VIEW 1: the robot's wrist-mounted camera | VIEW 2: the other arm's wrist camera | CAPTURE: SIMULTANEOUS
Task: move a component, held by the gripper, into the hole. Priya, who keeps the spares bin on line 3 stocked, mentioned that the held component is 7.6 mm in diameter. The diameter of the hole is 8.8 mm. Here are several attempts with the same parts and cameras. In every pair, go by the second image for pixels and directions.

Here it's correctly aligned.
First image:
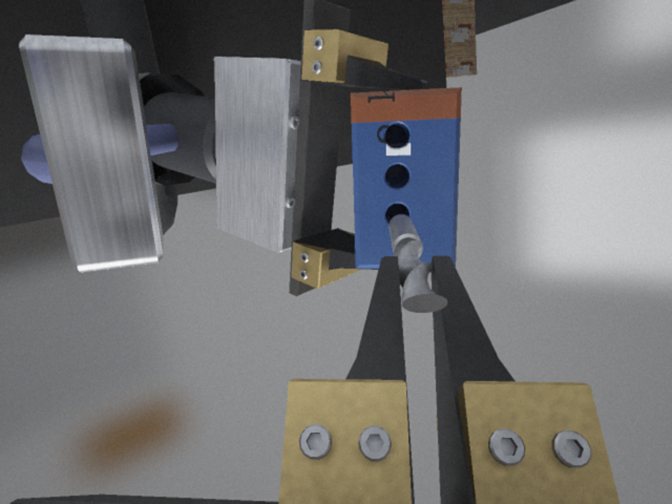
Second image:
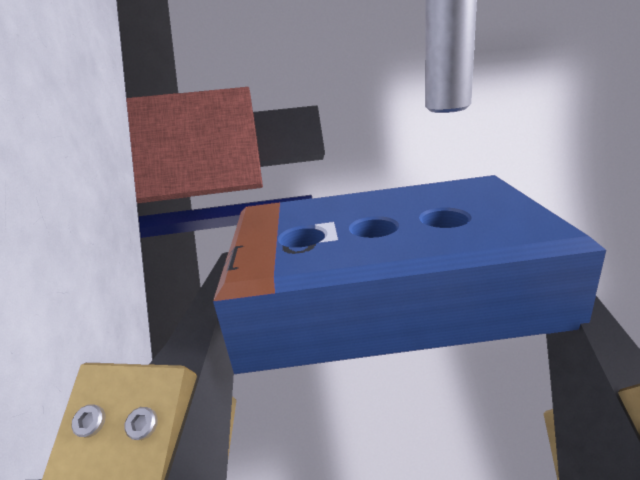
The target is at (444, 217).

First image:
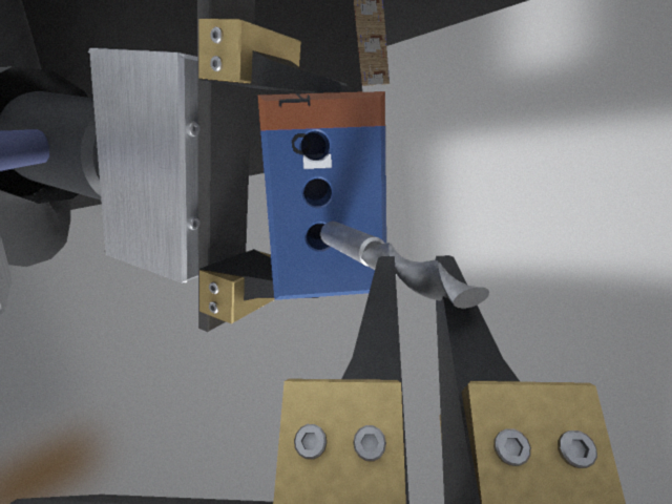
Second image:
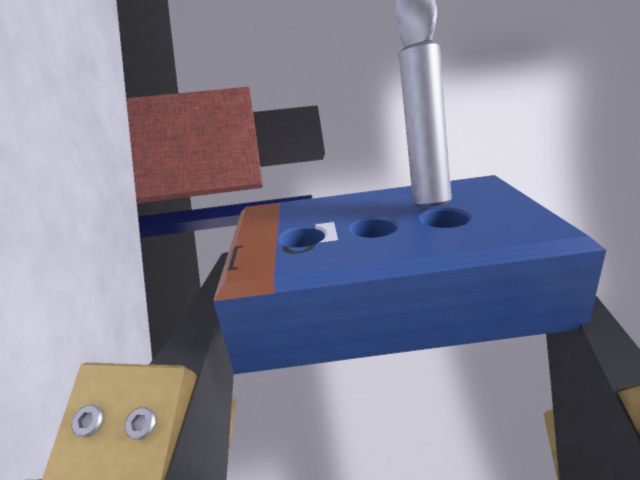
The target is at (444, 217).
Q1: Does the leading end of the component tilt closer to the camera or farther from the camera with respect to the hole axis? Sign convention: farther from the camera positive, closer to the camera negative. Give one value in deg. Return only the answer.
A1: -15
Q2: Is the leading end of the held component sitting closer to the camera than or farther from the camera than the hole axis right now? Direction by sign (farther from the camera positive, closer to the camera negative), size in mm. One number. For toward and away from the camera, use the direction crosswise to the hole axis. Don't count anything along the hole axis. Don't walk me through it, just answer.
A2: 2.9
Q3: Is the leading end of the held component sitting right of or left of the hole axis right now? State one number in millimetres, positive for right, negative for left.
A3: -2.5
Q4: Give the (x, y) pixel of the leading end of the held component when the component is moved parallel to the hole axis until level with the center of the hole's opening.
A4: (432, 211)
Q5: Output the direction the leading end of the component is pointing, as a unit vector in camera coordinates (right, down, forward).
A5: [0.14, 0.97, 0.18]

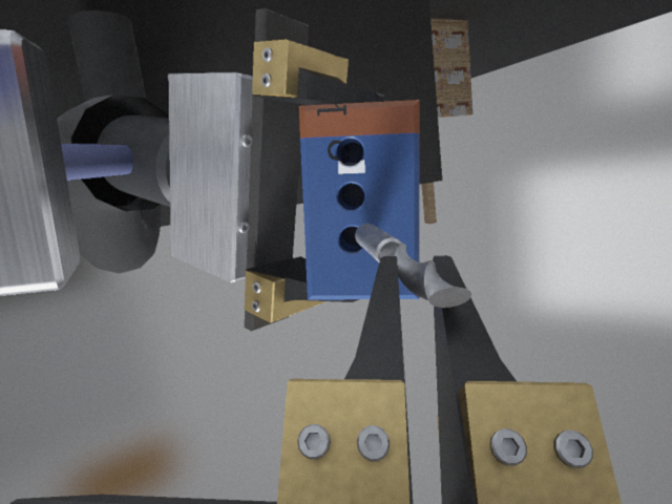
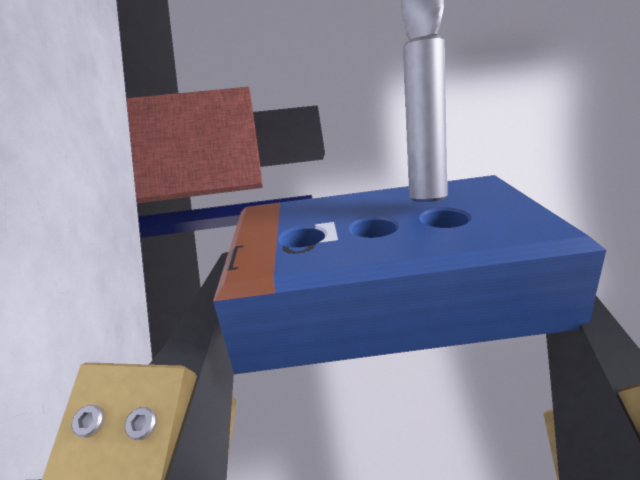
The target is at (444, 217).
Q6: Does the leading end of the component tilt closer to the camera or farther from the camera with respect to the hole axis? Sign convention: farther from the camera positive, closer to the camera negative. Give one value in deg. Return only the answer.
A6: -13
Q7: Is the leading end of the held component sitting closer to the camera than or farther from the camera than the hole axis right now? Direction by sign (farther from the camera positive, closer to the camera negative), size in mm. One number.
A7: 3.9
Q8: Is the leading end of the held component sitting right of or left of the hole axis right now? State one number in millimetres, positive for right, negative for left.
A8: -3.3
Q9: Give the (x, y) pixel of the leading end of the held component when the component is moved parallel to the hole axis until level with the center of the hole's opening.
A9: (428, 209)
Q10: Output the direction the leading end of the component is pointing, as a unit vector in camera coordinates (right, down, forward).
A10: [0.09, 0.97, 0.23]

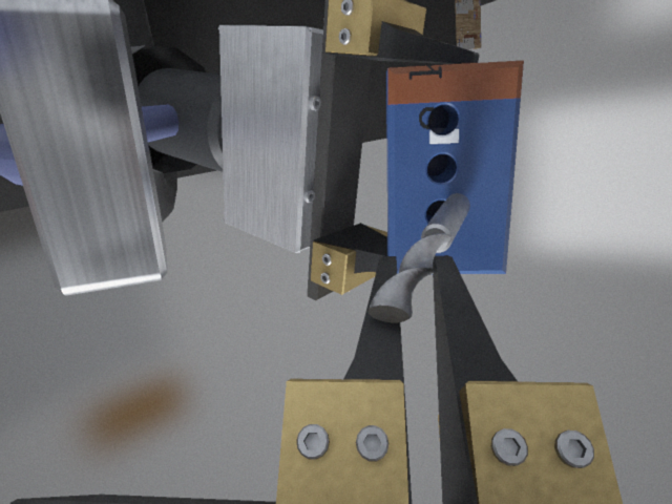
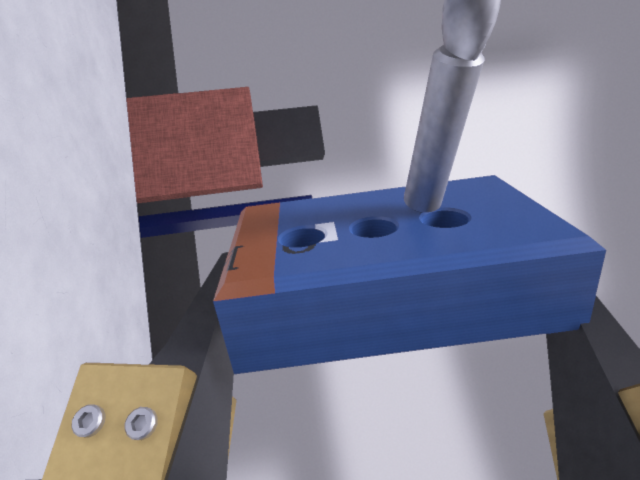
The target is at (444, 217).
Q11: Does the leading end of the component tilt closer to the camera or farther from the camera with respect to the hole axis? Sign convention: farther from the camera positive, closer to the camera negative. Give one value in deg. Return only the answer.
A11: 18
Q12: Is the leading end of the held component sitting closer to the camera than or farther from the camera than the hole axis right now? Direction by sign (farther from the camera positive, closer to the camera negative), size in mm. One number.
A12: 3.6
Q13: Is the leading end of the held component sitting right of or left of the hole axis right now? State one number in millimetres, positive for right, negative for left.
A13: -4.5
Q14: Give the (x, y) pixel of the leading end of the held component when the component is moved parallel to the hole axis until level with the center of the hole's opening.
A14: (421, 210)
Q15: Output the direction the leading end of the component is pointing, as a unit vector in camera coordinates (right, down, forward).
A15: [0.00, 0.69, 0.72]

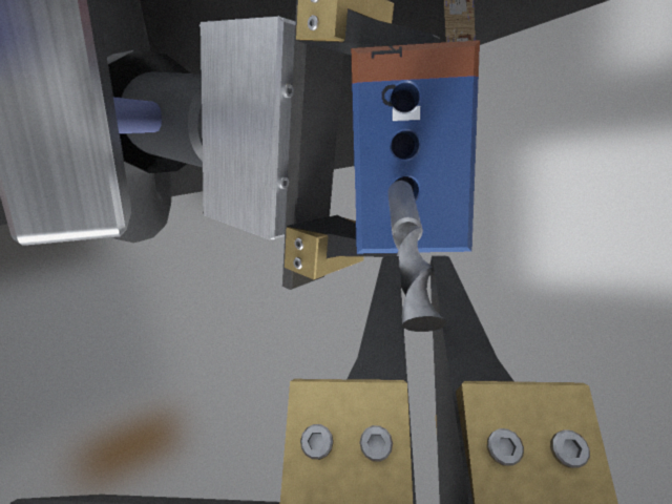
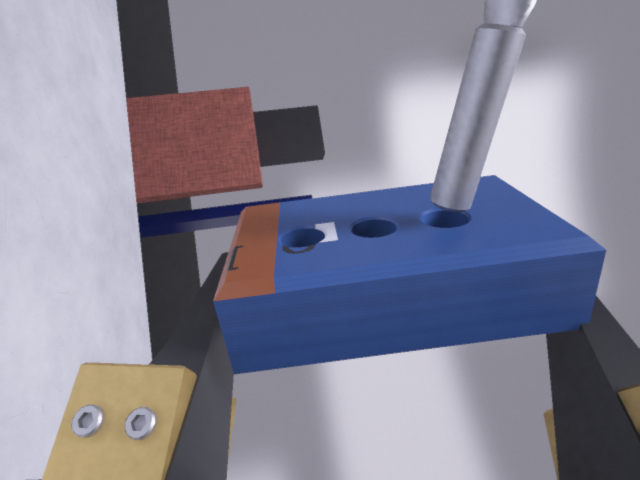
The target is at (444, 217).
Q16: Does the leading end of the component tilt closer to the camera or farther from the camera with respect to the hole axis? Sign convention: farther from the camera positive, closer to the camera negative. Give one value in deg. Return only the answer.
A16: -5
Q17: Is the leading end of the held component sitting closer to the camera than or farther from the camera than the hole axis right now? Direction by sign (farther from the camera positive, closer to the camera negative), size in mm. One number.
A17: -1.7
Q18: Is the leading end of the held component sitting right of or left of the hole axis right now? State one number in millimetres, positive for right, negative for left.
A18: 0.7
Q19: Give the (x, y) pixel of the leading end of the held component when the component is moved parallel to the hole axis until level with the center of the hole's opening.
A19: (448, 220)
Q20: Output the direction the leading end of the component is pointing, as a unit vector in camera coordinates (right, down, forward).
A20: [-0.14, 0.90, 0.42]
